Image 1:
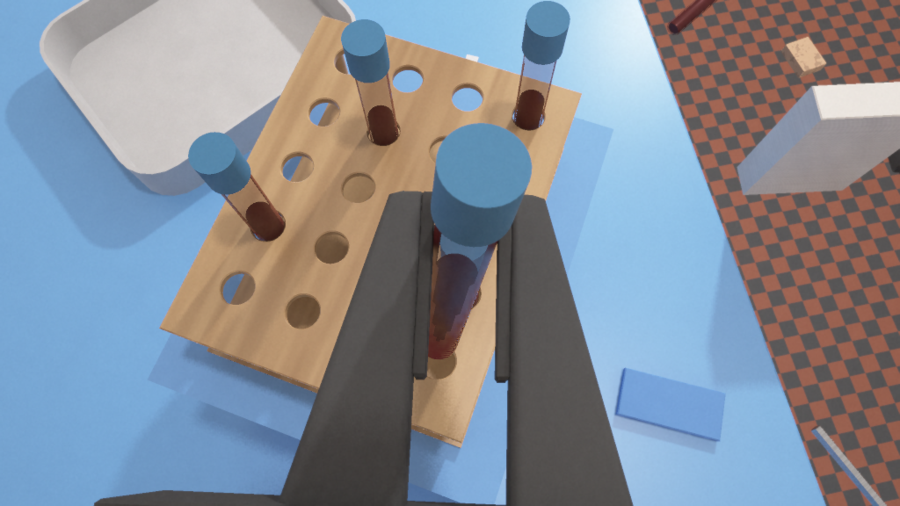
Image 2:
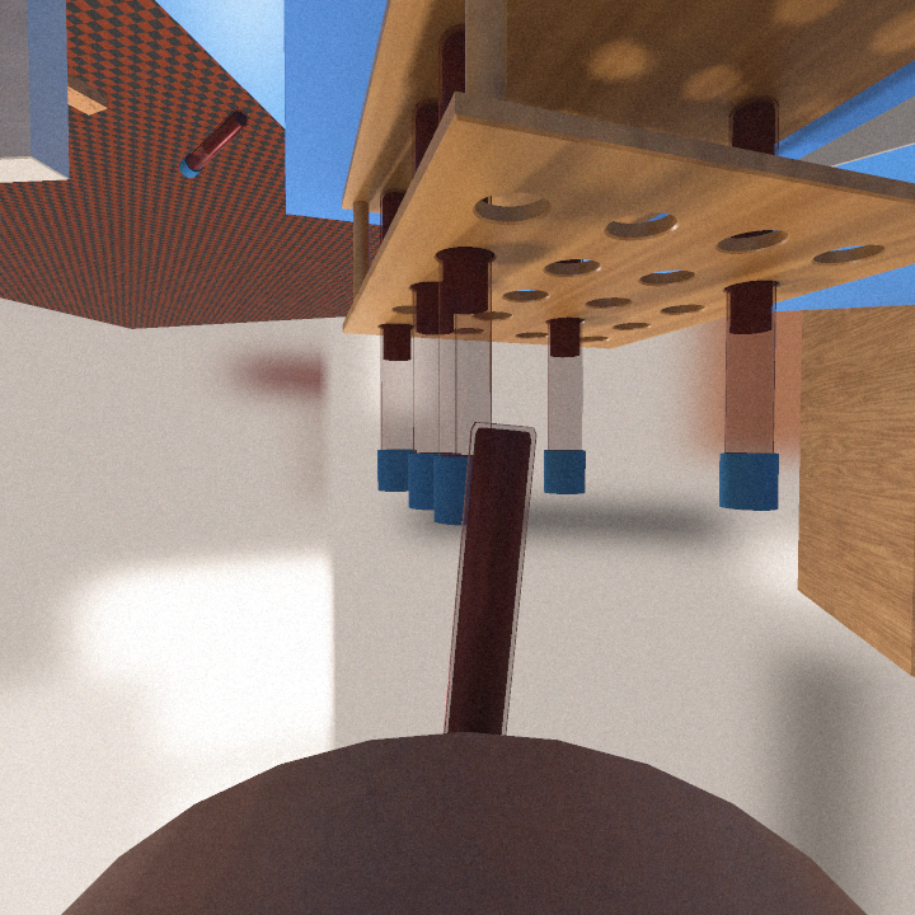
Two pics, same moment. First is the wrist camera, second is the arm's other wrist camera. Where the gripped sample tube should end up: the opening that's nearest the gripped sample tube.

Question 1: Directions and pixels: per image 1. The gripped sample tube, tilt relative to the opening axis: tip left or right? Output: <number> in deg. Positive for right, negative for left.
-5
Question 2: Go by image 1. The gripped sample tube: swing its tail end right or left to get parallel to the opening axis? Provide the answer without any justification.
left
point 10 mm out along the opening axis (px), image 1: [436, 355]
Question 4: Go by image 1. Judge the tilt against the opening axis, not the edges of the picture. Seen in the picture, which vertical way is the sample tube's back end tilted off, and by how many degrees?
Up, 3°
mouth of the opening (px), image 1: [437, 360]
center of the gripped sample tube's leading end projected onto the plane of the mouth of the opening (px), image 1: [441, 361]
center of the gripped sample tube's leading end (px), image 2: [504, 424]
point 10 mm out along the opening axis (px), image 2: [511, 276]
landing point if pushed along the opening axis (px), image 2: [504, 209]
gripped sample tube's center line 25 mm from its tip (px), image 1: [445, 313]
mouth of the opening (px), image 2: [511, 209]
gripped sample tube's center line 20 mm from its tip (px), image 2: [491, 553]
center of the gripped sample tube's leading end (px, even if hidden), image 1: [438, 341]
